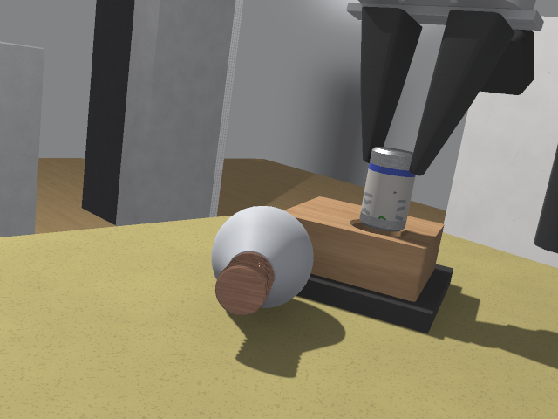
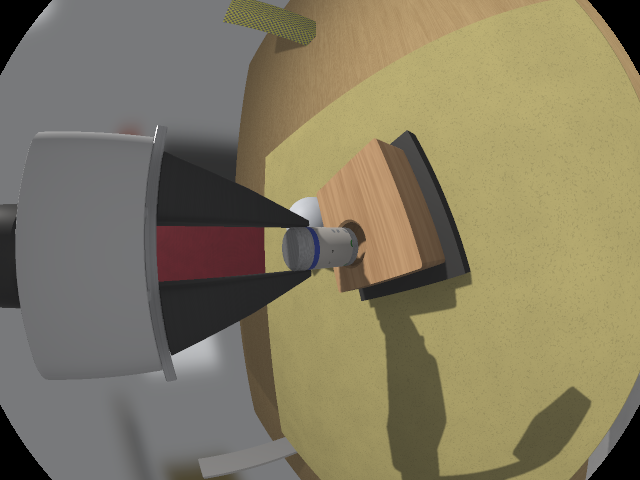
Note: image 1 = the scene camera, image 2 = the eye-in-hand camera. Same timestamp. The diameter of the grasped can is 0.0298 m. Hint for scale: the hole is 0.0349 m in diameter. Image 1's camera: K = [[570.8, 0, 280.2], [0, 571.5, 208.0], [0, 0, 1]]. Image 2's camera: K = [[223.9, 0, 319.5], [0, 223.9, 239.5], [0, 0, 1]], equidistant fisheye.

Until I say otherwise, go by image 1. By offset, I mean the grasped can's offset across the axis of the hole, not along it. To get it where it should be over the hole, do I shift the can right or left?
left
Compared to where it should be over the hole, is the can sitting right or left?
right
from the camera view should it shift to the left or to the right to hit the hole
to the left
